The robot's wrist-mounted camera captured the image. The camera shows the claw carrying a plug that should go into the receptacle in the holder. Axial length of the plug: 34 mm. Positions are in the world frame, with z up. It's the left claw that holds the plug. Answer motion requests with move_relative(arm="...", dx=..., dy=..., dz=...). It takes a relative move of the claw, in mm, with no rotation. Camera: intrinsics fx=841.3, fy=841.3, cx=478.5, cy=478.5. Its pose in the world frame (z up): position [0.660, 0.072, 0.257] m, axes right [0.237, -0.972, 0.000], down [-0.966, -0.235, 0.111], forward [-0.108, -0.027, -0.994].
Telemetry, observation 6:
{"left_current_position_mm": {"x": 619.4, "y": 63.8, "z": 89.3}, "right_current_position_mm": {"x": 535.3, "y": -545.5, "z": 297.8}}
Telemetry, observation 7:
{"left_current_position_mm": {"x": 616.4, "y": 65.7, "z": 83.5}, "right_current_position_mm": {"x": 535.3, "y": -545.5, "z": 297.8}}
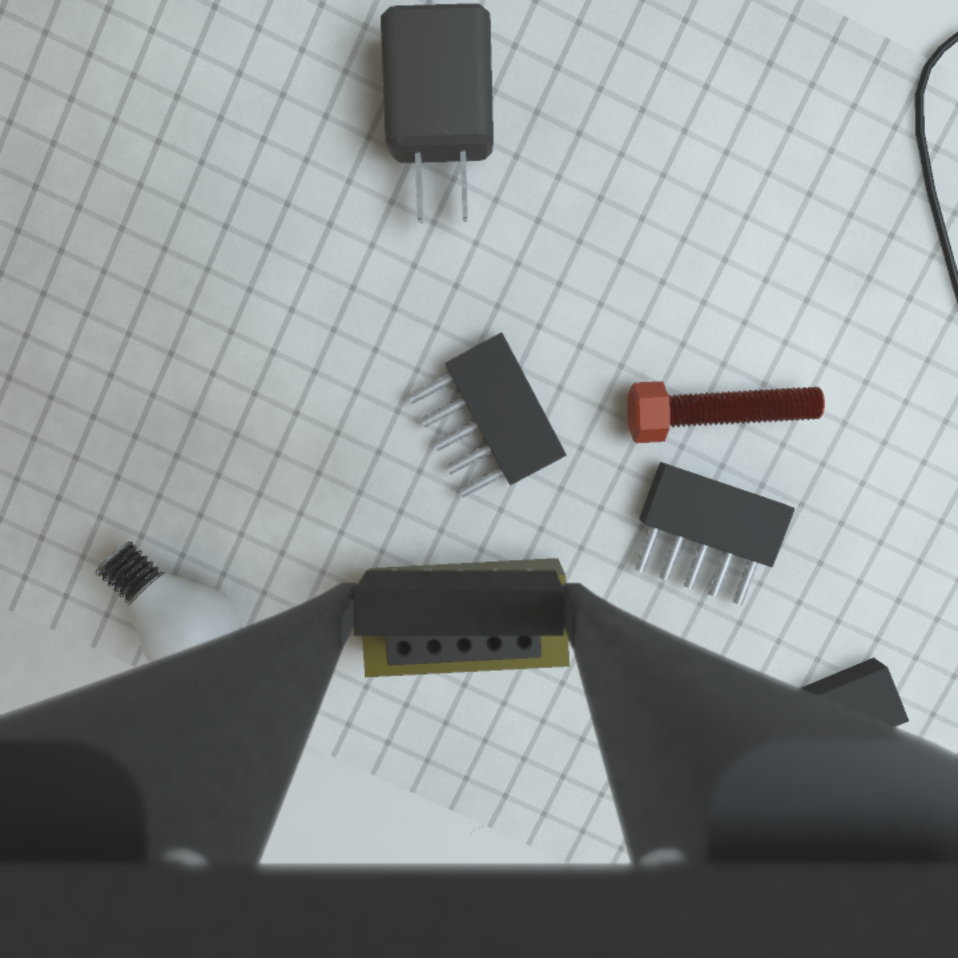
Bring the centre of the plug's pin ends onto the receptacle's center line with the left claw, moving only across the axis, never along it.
move_relative(arm="left", dx=-23.6, dy=-5.5, dz=0.0)
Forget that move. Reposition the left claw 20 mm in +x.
move_relative(arm="left", dx=20.0, dy=0.0, dz=0.0)
